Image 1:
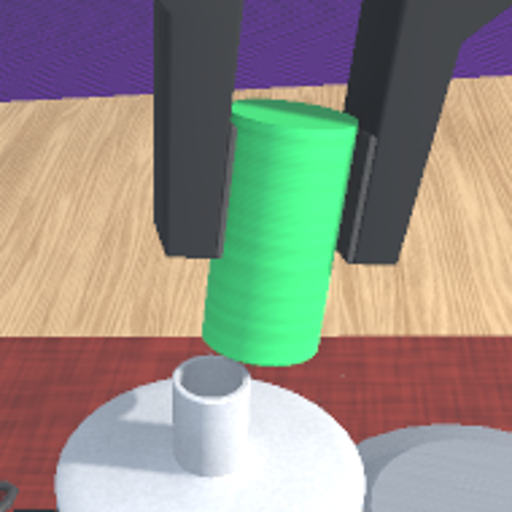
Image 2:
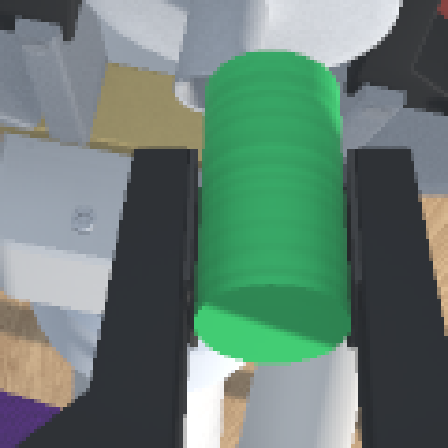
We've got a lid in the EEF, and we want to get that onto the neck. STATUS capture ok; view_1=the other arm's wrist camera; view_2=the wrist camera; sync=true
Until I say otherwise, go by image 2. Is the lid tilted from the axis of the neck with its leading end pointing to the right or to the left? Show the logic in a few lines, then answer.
Leading end at x=272, y=92
30 mm back along its center line: x=272, y=321
If it were straight, that would be at x=236, y=338
The difference has a component of 31.1 px to the right
At about 9.69 px/mm, that's 31.1 / 9.69 = 3.2 mm
Its rear end leans asin(3.2 / 30) = 6° that way, so its leading end points to the left
=> left

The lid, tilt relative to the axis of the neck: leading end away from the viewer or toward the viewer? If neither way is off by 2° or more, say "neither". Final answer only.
away

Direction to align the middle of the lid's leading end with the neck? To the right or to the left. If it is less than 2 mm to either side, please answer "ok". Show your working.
Leading end at x=272, y=92, neck at x=214, y=95
Gap along the axis ≈ 1.7 mm
Pushed straight on, it lands at x=273, y=80
Its miss has a component of 56.4 px to the right
Scale that way ≈ 8.2 px/mm
Offset = 56.4 / 8.2 = 6.9 mm
=> left

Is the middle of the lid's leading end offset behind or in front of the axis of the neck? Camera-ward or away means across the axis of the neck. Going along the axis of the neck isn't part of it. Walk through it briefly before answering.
Image 2: leading end at x=272, y=92, neck at x=214, y=95
Image 1: leading end at x=259, y=340, neck at x=211, y=377
Let g be the gap along the axis, d the offset away from image 2's camera, and s the offset to the right in image 2
s ≈ 6.9 mm
In image 2 it looks -1.5 mm out along the axis: 0.87 g + 0.5 d - 0.01 s = -1.5
In image 1 it looks 5.1 mm out along the axis: 0.79 g - 0.61 d + 0.04 s = 5.1
Solving: g = 1.7 mm, d = -5.8 mm
=> in front
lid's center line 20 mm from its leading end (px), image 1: x=280, y=198
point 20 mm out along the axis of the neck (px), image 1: x=212, y=244
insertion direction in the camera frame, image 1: [-0.01, 0.79, 0.62]
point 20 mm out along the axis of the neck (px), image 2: x=187, y=246
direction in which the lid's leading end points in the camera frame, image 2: [0.01, -0.70, 0.71]
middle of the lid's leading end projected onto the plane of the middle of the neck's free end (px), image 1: x=258, y=350
